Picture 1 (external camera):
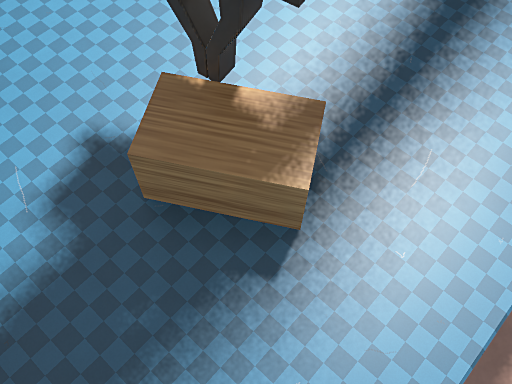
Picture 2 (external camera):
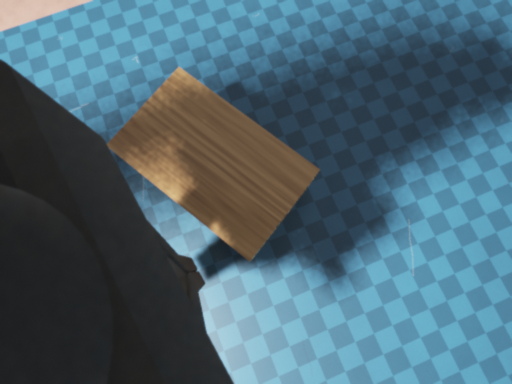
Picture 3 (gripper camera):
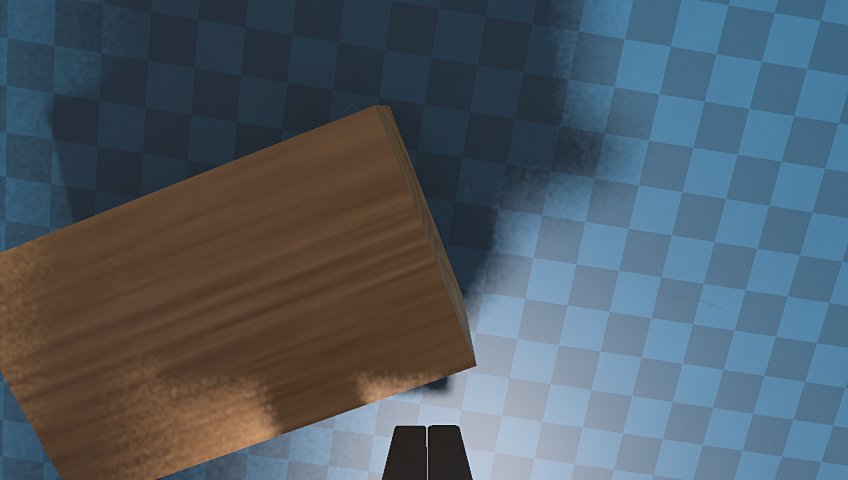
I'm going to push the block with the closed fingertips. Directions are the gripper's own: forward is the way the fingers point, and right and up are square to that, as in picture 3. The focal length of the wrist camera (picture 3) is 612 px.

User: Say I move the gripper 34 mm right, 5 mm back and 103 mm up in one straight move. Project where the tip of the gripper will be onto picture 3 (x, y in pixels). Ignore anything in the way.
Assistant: (581, 44)

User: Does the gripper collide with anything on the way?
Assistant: Yes

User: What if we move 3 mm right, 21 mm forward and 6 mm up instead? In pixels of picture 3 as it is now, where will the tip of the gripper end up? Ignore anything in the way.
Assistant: (436, 398)
